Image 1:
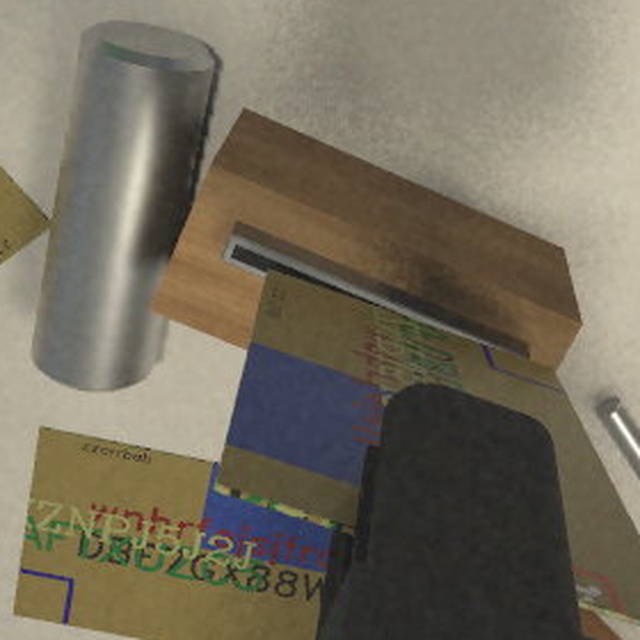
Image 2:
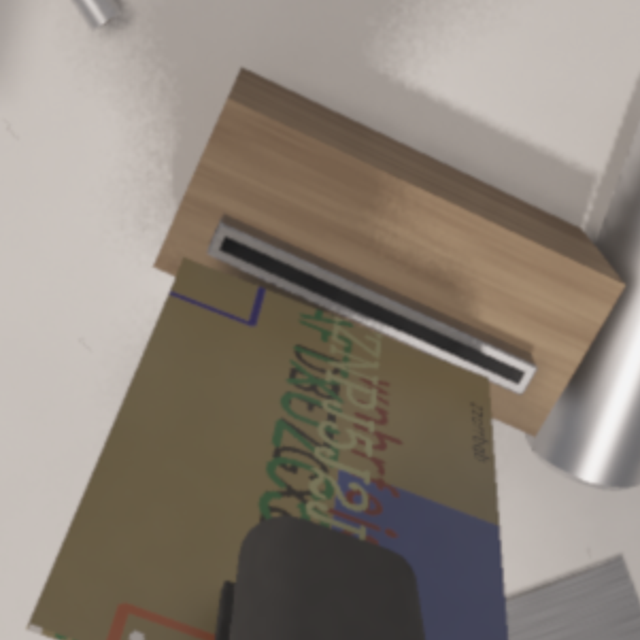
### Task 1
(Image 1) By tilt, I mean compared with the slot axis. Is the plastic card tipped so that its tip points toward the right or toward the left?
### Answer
Its tip points toward the left.
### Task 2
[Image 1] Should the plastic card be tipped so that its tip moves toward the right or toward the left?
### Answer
Its tip should move toward the right.
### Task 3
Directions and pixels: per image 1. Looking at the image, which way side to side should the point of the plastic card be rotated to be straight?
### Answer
Right
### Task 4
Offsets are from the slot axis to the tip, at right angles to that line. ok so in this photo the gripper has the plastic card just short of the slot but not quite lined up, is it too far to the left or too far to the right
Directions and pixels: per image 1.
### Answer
too far to the right
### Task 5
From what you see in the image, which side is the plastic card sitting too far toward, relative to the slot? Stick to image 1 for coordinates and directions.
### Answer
The right
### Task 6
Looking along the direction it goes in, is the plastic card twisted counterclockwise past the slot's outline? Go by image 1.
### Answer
Yes.
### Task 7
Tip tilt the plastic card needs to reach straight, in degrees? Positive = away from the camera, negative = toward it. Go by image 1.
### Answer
-9°
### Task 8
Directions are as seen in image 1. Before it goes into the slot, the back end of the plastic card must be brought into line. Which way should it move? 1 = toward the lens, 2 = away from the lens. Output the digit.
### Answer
2
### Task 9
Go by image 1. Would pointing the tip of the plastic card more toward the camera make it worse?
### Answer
No
